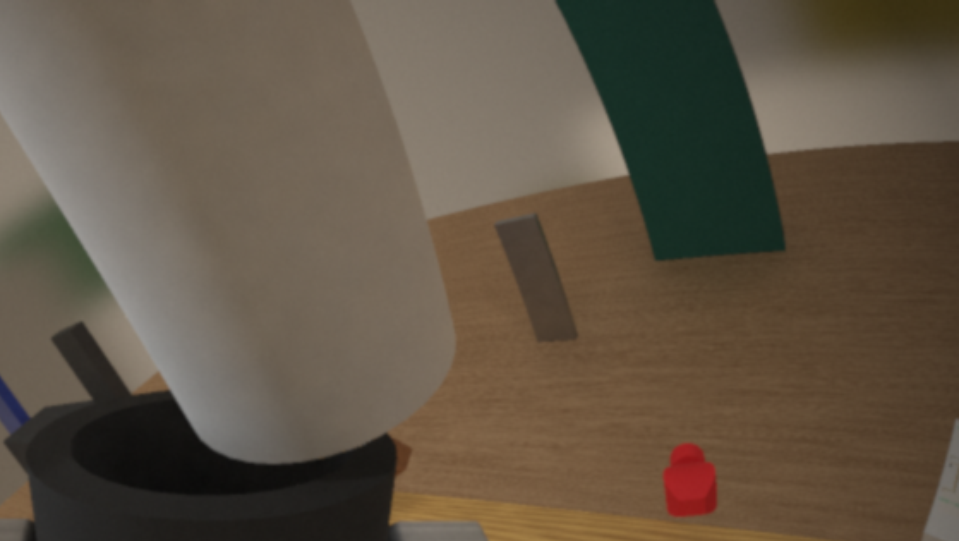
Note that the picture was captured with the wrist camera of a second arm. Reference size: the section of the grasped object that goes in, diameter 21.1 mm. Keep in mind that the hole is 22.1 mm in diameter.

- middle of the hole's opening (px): (211, 436)
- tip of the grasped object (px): (320, 370)
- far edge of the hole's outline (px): (221, 397)
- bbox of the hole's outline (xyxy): [70, 397, 352, 495]
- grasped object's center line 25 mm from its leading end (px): (176, 54)
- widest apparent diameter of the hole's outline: 282 px
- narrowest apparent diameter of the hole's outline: 98 px
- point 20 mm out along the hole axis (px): (208, 173)
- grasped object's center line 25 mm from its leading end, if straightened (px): (322, 40)
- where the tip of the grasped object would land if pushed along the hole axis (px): (317, 437)
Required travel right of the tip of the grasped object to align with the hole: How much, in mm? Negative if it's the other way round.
-8.3
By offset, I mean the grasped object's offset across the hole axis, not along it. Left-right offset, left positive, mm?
-8.3 mm
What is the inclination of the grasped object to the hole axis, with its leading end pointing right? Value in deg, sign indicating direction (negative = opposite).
22
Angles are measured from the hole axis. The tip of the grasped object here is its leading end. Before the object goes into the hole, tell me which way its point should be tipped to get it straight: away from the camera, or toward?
Toward
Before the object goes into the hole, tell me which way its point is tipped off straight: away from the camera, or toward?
Away
